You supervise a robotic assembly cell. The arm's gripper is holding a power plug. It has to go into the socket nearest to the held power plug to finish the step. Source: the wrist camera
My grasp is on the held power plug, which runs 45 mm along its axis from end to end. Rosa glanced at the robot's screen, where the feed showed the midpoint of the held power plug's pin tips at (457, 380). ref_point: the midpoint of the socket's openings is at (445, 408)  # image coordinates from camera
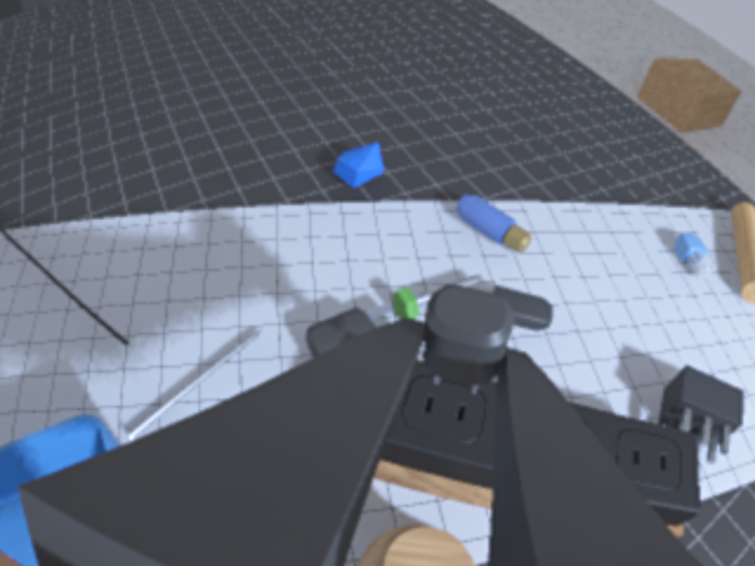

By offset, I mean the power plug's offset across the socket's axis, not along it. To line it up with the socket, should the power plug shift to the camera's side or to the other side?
the other side
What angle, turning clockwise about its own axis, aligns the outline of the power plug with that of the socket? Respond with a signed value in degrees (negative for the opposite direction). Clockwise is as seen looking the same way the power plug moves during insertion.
-1
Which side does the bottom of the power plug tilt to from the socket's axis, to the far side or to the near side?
Far side
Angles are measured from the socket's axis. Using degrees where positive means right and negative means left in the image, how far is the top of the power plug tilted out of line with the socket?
-4°
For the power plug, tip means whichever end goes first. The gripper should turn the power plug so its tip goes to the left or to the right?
So the tip goes to the left.
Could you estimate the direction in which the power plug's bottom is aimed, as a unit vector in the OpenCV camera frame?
[-0.15, 0.51, 0.85]
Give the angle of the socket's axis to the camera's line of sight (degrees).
30
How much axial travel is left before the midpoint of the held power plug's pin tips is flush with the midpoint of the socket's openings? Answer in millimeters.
29.1 mm
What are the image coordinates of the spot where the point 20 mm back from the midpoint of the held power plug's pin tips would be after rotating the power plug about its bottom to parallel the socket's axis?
(469, 346)
